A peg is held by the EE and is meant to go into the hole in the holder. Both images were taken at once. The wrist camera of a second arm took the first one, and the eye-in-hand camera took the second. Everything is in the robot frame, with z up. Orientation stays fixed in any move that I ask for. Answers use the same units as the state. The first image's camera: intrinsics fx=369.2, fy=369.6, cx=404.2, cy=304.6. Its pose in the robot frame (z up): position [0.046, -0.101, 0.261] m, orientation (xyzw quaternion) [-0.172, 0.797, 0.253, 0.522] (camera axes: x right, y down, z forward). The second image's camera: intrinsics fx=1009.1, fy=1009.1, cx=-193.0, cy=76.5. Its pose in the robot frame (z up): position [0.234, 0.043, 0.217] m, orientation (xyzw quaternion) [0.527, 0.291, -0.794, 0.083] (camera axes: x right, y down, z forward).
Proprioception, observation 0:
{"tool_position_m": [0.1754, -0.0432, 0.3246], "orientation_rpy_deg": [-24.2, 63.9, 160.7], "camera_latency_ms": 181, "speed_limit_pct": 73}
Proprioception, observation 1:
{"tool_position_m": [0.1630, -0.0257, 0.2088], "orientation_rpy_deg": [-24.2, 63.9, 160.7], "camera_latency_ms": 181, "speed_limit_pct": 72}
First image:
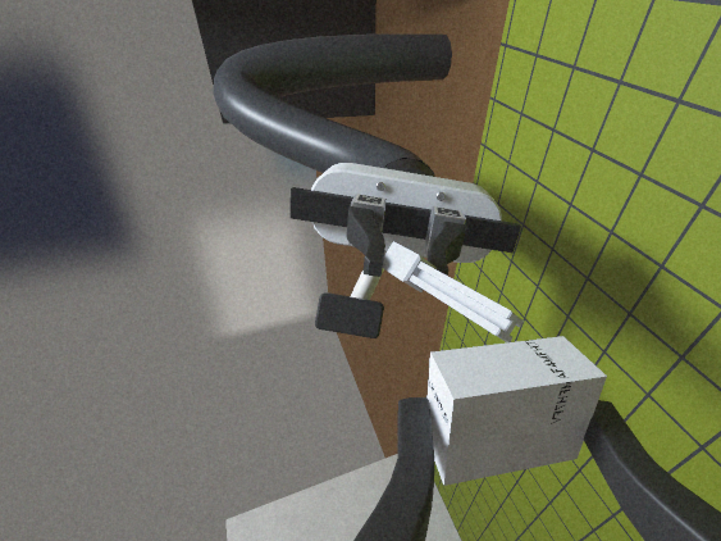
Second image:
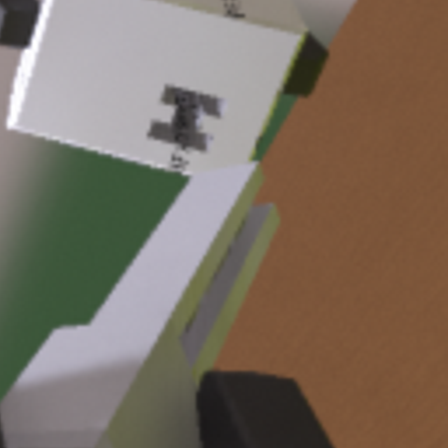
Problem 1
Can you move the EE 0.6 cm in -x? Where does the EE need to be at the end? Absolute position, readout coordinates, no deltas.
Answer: [0.1570, -0.0257, 0.2088]

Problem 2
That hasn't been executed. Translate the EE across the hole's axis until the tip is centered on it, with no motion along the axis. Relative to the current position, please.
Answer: [0.0009, 0.0018, 0.0060]
